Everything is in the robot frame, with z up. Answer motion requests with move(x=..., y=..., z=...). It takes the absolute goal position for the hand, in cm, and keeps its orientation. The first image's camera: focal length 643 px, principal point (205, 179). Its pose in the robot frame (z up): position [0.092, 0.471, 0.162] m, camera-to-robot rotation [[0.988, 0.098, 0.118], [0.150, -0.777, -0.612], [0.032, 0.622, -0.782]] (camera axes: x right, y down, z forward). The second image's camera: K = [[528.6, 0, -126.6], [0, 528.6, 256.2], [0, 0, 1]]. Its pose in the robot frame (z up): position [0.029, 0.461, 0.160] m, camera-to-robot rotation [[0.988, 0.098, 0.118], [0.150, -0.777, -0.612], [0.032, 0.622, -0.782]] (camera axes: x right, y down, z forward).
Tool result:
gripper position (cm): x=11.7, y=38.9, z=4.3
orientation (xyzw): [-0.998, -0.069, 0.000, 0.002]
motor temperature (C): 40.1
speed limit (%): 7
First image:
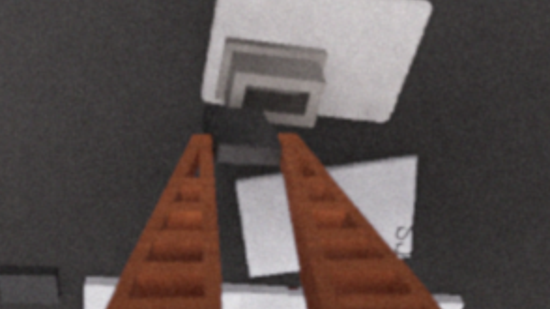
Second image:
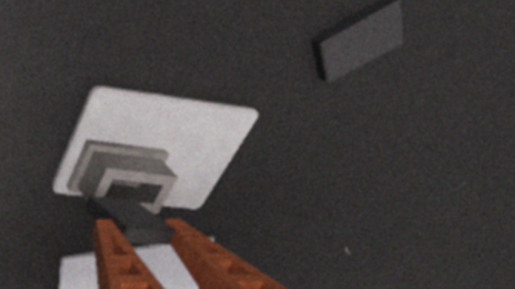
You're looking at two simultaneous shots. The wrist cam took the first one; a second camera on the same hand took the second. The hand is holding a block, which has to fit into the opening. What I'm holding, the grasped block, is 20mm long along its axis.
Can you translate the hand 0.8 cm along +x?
move(x=12.5, y=38.9, z=4.3)
